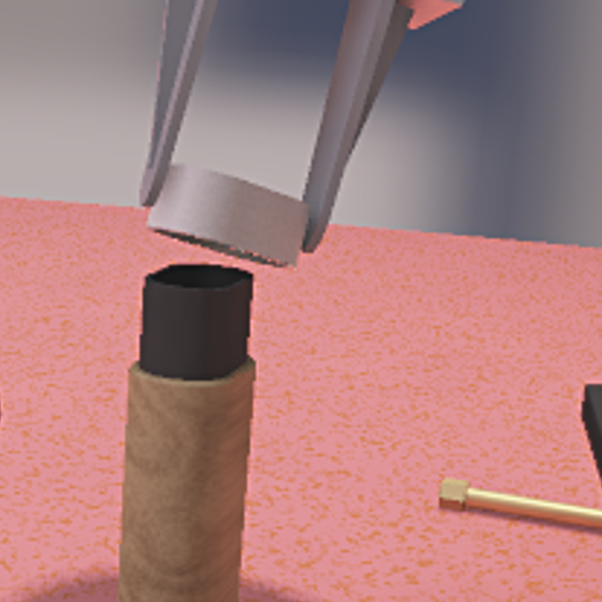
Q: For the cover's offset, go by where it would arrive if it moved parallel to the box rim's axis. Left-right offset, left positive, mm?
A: -4.0 mm
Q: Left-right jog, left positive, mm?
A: 4.0 mm
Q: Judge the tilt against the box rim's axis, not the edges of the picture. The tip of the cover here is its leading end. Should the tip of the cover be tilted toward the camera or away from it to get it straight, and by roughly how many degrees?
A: Away from the camera, 14°
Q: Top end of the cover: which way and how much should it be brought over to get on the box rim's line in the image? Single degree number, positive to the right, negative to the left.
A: -11°
